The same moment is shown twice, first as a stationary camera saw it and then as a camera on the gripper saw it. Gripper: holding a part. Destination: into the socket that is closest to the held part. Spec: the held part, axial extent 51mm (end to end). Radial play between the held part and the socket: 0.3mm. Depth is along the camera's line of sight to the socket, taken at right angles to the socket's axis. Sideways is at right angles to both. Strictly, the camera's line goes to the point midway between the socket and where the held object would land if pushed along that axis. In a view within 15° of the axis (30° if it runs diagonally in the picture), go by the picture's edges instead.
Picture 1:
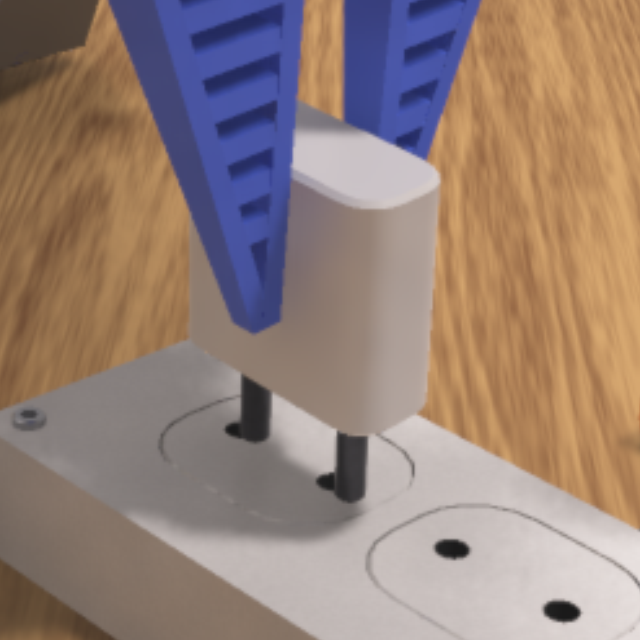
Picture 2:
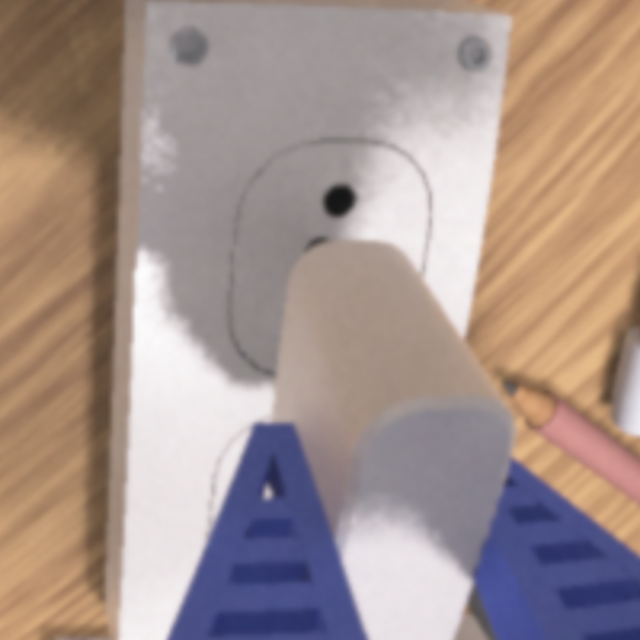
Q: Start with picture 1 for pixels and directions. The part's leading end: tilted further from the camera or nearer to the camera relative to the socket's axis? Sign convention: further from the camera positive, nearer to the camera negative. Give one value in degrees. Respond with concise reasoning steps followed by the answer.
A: If it were straight, the part would be seen about 60° from end-on
It's seen about 54° from end-on
Its tail end leans 60 - 54 = 6° nearer to the camera, so its leading end points further from the camera
Final answer: 6
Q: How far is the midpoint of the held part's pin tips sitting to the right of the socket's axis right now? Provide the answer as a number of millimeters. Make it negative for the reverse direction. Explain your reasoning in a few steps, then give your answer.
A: Leading end at (301, 465), socket at (286, 455)
Gap along the axis ≈ 2.3 mm
Pushed straight in, it lands at (300, 479)
Its miss has a component of 15.5 px to the right
Scale that way ≈ 7.07 px/mm
Offset = 15.5 / 7.07 = 2.2 mm
Final answer: 2.2
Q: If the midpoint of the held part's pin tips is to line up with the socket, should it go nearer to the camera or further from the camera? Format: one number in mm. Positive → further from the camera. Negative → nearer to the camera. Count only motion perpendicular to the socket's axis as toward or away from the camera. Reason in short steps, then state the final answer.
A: Picture 1: leading end at (301, 465), socket at (286, 455)
Picture 2: leading end at (311, 311), socket at (332, 264)
Let g be the gap along the axis, d the offset away from picture 1's camera, and s the offset to the right in picture 1
s ≈ 2.2 mm
In picture 1 it looks -1.3 mm out along the axis: 0.87 g + 0.5 d = -1.3
In picture 2 it looks -6.3 mm across the axis (right is positive): 1.0 d + 0.04 s = -6.3
Solving: g = 2.2 mm, d = -6.4 mm
Final answer: 6.4
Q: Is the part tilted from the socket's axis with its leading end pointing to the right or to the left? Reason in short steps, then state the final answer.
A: Leading end at (301, 465)
50 mm back along its center line: (312, 149)
If it were straight, that would be at (324, 134)
The difference has a component of 11.5 px to the left
At about 7.62 px/mm, that's 11.5 / 7.62 = 1.5 mm
Its tail end leans asin(1.5 / 50) = 2° that way, so its leading end points to the right
Final answer: right
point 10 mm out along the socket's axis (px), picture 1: (291, 393)
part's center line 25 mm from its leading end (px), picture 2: (353, 411)
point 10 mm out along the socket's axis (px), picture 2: (355, 294)
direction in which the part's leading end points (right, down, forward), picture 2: [-0.01, -0.37, 0.93]
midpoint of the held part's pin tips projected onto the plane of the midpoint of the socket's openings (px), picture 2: (306, 304)
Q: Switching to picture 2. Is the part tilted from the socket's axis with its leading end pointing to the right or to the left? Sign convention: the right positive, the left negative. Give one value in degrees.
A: 6
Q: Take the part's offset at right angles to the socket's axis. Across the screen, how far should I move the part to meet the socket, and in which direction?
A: 6.2 mm to the right
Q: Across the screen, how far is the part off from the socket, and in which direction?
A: 6.2 mm to the left
